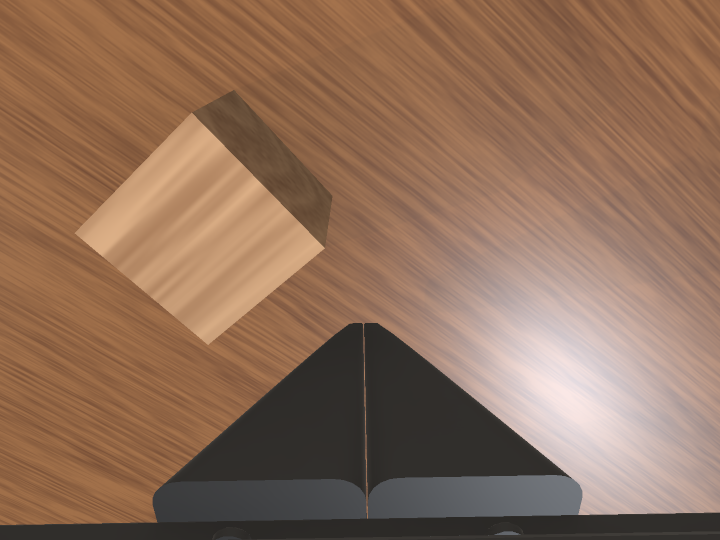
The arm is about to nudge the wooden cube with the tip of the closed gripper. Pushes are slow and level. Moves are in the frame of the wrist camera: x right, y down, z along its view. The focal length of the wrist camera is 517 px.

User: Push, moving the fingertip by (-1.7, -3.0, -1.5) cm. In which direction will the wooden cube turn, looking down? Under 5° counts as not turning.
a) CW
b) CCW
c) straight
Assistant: b

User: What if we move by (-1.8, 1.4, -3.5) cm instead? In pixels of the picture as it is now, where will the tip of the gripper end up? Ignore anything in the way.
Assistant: (258, 446)
